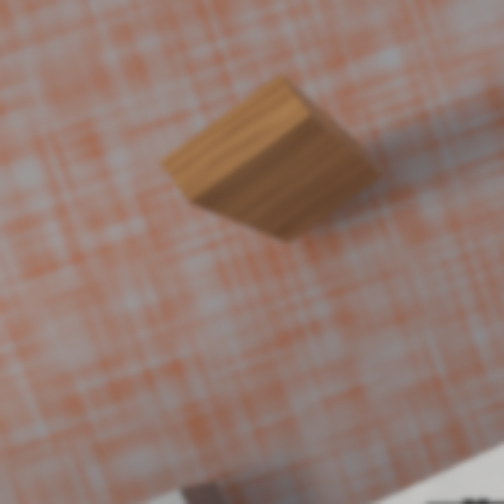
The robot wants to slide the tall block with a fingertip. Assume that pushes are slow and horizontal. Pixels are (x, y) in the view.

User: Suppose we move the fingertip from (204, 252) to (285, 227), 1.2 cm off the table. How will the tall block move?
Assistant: It slides, and turns counterclockwise by about 20° (seen from above).
